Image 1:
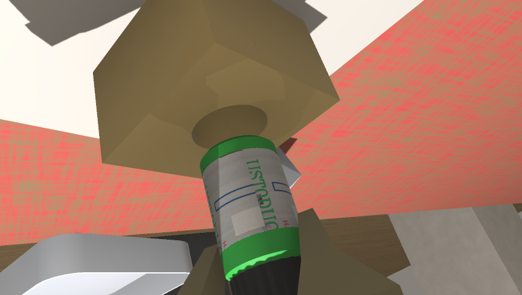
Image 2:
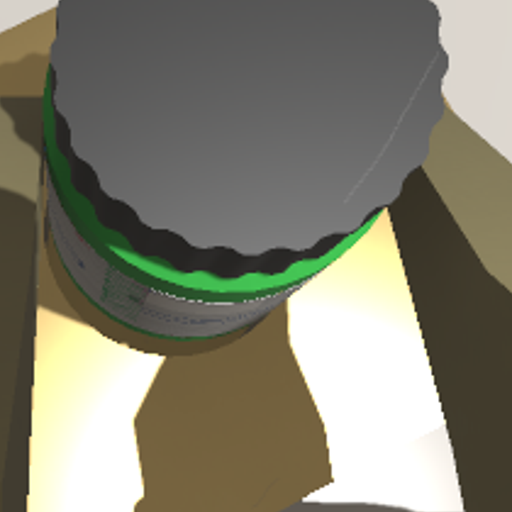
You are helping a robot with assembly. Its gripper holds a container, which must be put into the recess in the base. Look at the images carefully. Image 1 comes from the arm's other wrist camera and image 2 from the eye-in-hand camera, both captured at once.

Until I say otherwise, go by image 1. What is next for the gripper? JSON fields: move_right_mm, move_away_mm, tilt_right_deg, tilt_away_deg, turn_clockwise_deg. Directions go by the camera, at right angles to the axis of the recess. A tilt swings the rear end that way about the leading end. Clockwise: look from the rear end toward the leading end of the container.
{"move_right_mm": 0.2, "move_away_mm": -0.1, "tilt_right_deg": 0, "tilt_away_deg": 0, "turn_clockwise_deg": 0}

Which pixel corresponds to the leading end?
[236, 153]

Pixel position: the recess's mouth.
[230, 128]

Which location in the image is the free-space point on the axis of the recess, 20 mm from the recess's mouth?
[243, 173]

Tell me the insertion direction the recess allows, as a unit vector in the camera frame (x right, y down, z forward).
[-0.27, -0.84, 0.48]

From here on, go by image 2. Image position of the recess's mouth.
[171, 227]

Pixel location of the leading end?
[180, 209]

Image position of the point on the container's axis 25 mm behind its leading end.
[202, 160]

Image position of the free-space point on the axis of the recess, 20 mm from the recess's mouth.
[185, 195]

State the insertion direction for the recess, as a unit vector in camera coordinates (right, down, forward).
[0.01, 0.25, 0.97]

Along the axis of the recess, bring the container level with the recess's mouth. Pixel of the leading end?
[172, 227]

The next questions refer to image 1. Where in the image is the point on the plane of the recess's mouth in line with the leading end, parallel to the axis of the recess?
[229, 129]
